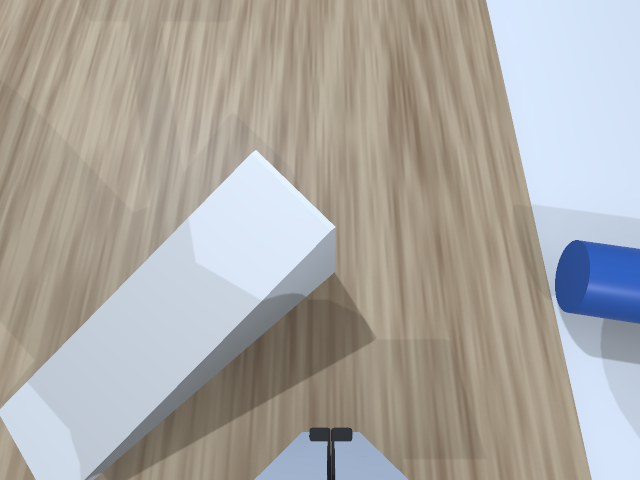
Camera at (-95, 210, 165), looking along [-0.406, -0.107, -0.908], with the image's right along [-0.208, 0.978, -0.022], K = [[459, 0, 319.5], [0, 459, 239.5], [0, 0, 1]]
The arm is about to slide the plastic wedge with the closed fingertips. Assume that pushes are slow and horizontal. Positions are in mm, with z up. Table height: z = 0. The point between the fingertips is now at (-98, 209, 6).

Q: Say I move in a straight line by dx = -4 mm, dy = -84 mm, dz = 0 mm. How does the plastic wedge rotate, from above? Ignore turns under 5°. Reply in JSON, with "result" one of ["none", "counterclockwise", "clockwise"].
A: {"result": "clockwise"}
